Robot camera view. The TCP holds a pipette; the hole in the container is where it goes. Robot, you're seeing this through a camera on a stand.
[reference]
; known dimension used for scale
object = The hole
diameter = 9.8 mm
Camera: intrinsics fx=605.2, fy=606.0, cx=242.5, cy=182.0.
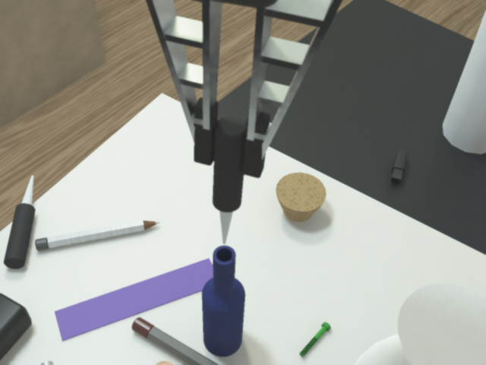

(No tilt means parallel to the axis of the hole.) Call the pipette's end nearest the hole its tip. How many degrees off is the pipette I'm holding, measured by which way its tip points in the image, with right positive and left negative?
-2°

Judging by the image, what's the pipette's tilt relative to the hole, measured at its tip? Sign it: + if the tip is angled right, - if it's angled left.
-2°

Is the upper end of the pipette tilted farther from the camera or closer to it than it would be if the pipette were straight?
farther

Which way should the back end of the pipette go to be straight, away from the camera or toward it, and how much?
Toward the camera, 3 degrees.

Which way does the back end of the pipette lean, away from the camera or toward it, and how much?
Away from the camera, 3 degrees.

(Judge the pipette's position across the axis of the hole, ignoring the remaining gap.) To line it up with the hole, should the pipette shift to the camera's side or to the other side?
the camera's side

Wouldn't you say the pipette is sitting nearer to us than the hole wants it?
No

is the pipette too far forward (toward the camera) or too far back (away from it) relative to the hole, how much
too far back, 1.2 mm
